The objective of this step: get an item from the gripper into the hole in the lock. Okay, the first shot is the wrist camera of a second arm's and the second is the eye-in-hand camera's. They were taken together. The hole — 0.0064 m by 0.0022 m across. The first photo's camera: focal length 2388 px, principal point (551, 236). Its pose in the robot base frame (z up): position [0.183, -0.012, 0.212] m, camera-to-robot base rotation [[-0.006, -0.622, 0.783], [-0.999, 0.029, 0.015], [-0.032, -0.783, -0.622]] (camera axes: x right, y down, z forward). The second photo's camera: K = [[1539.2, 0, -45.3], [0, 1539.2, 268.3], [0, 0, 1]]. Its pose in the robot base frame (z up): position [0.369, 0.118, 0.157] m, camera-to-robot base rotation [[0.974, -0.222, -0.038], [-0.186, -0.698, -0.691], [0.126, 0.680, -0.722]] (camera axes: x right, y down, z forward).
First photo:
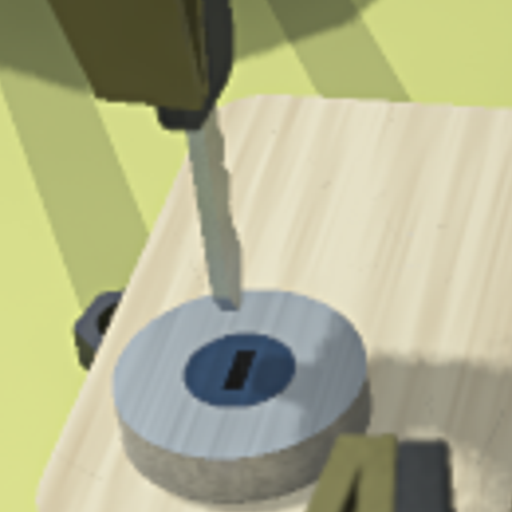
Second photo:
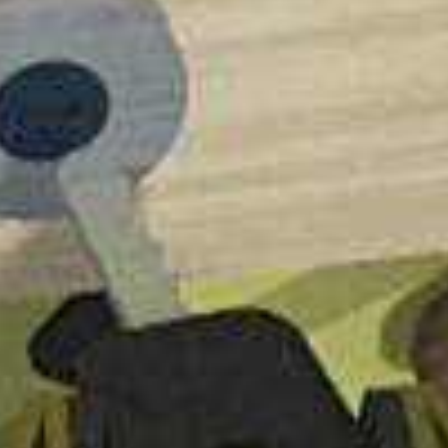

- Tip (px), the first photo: (232, 305)
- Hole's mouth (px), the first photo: (239, 370)
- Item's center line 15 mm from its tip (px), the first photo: (213, 183)
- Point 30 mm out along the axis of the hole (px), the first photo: (205, 145)
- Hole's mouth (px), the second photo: (47, 112)
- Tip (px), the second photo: (78, 159)
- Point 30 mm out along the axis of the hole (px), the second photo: (110, 336)
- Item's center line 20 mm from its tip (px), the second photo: (153, 299)
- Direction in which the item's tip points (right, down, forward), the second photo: [-0.25, -0.63, 0.74]
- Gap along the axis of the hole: 7.7 mm
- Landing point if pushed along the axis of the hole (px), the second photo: (63, 108)
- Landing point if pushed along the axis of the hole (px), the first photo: (240, 360)
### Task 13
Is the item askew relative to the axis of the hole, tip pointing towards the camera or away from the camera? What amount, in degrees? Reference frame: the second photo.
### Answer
1.0° away
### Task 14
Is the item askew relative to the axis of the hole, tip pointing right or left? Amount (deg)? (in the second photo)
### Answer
7.6° left
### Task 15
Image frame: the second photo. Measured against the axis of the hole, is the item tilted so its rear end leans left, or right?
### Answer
Right
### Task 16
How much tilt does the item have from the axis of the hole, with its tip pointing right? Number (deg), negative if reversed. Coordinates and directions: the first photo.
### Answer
0.1
